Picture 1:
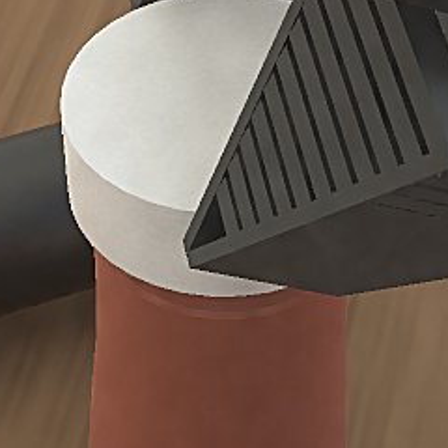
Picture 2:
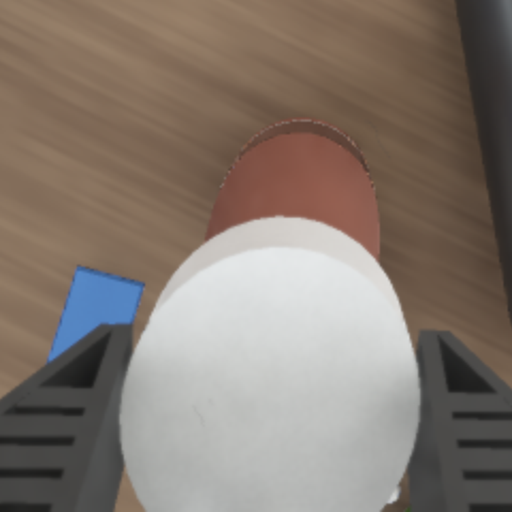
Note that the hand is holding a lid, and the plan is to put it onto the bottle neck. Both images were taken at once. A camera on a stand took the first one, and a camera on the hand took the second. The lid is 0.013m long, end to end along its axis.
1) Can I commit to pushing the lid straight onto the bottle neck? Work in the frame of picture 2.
Yes. It's lined up and straight, so guide it straight on.
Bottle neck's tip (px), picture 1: (224,215)
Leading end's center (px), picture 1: (225,180)
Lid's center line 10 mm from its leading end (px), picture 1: (224,113)
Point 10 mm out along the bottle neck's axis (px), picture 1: (225,152)
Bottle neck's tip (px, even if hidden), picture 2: (281,333)
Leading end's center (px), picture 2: (276,353)
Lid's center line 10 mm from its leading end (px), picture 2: (273,393)
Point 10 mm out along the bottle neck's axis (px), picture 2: (276,370)
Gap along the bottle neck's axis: 5.8 mm
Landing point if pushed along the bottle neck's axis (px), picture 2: (279,333)
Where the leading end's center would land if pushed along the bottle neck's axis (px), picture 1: (224,216)
